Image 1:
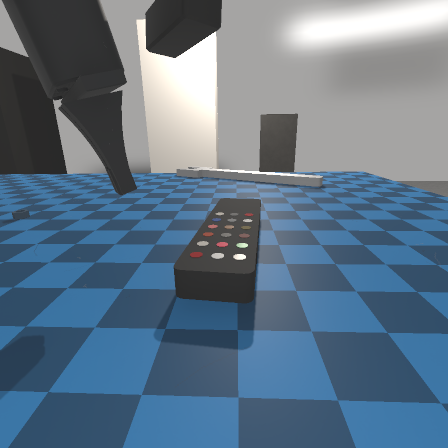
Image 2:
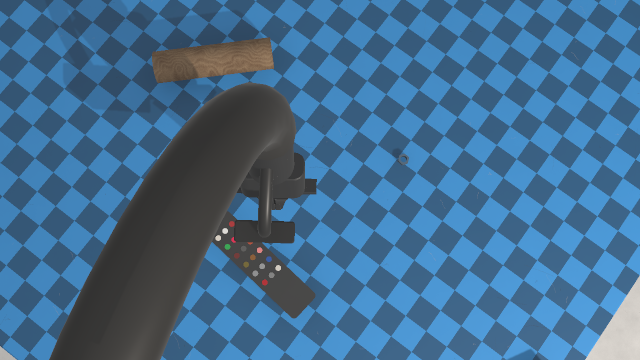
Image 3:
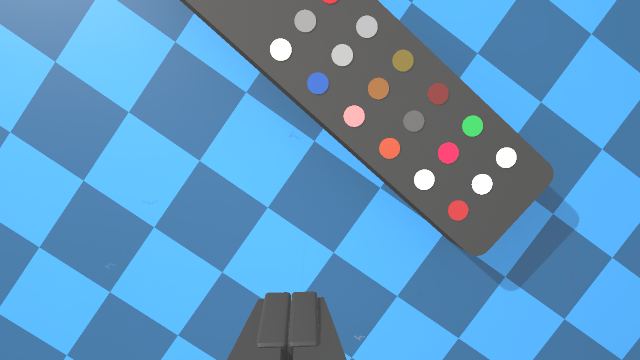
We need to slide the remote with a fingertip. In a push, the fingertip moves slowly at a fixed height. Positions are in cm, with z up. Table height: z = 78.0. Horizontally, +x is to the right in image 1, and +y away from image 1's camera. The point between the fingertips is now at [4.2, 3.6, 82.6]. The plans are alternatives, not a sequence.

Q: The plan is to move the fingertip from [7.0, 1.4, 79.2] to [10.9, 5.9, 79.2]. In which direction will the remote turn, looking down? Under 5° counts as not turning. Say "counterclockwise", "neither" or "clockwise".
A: counterclockwise

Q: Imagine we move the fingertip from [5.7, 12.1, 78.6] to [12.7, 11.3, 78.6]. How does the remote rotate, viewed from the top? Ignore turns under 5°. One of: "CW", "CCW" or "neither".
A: CW

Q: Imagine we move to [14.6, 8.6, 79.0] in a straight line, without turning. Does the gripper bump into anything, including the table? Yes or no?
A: Yes

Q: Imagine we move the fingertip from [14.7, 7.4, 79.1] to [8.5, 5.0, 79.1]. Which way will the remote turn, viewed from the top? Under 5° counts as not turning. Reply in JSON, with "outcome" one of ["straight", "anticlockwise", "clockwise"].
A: {"outcome": "anticlockwise"}

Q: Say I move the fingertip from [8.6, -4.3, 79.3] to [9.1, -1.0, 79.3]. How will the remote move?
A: It slides along with almost no turn.

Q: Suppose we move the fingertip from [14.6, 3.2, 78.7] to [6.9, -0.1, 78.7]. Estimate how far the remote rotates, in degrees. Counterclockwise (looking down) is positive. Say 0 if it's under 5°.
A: -33

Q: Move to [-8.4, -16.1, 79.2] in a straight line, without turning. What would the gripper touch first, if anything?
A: The wooden rod

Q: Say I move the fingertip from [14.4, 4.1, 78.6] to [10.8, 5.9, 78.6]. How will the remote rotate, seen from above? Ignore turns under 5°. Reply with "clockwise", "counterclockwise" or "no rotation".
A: no rotation

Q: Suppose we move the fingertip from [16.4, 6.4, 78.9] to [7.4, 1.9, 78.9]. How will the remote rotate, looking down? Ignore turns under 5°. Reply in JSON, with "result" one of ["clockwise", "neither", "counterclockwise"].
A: {"result": "clockwise"}

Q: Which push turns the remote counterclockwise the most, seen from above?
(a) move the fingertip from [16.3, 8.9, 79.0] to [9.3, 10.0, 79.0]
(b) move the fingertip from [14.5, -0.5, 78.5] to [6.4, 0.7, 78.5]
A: (a)

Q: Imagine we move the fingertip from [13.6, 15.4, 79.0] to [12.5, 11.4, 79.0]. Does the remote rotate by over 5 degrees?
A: No

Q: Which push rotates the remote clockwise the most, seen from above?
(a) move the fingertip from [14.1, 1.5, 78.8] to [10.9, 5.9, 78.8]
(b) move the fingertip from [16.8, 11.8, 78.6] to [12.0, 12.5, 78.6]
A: (a)
